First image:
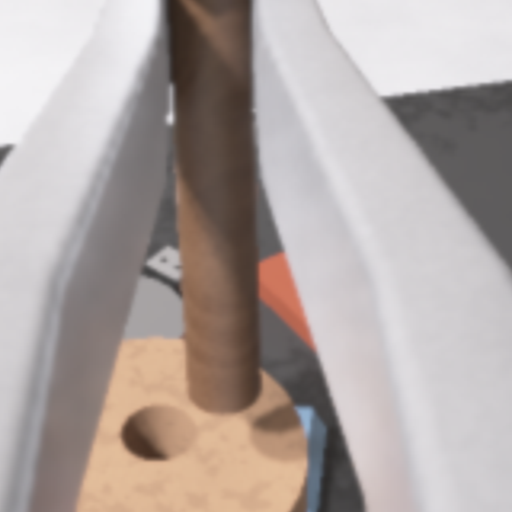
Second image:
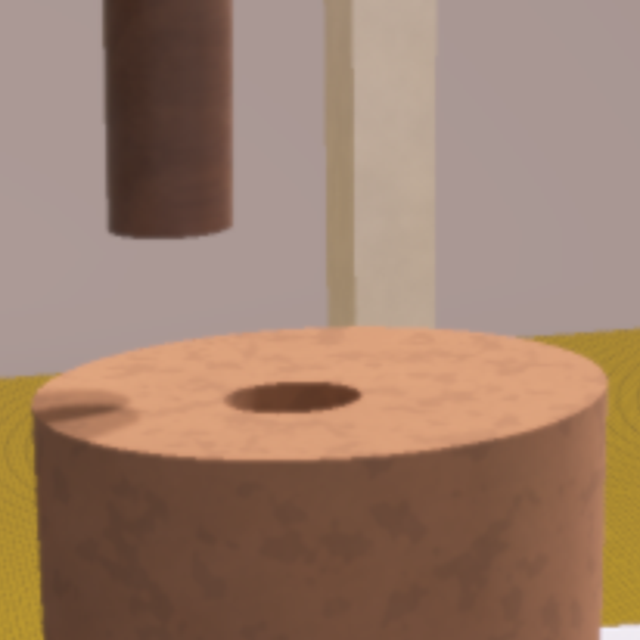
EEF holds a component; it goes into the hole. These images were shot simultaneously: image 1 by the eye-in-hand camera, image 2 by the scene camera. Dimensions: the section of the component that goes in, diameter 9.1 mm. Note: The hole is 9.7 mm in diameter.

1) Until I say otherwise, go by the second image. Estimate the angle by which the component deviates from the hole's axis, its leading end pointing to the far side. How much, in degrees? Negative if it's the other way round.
1
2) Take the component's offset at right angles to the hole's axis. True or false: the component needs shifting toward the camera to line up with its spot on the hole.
True
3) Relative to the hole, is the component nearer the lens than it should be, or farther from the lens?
Farther
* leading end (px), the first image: (224, 388)
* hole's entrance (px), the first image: (158, 432)
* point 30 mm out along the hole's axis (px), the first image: (150, 242)
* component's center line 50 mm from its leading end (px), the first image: (209, 21)
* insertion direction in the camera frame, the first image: [0.01, 0.90, 0.44]
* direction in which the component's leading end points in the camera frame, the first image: [0.03, 0.91, 0.42]
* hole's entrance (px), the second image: (292, 397)
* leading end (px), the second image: (169, 226)
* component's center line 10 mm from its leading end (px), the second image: (168, 86)
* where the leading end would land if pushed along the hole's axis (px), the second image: (174, 386)
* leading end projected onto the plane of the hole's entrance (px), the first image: (225, 460)
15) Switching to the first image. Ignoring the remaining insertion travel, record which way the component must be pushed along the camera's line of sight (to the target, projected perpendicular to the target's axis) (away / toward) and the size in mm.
Away, 5 mm
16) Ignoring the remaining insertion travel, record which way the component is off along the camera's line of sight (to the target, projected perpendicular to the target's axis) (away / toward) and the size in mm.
Toward, 5 mm
